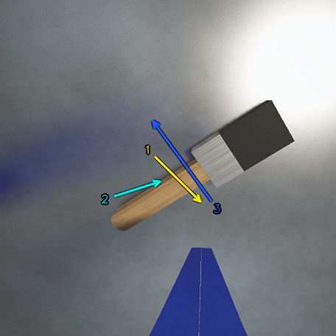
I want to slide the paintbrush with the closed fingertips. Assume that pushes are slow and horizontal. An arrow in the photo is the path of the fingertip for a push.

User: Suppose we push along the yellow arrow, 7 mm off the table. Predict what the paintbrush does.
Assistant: It slides, and turns counterclockwise by about 25° (seen from above).
